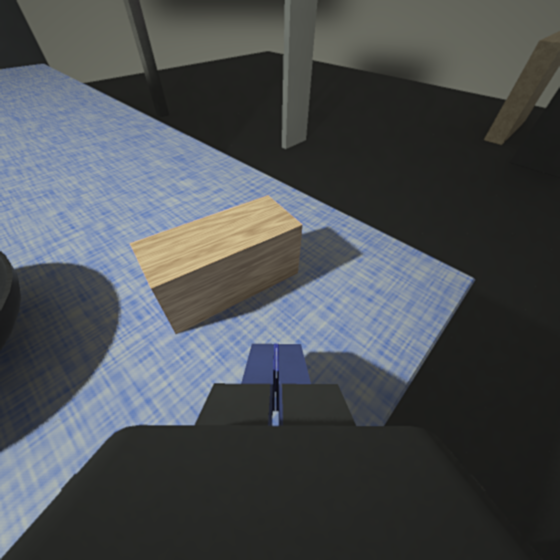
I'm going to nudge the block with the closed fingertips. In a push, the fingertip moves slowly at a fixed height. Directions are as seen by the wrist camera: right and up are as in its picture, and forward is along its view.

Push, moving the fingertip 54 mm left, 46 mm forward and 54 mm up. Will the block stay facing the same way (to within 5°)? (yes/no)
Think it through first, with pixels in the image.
The push goes from [276, 360] to [208, 274].
In the image, it goes mostly up.
The center of mass is at [225, 260].
The push's line passes left of the center of mass.
Pushing up, left of the center of mass, turns it clockwise.
Answer: no
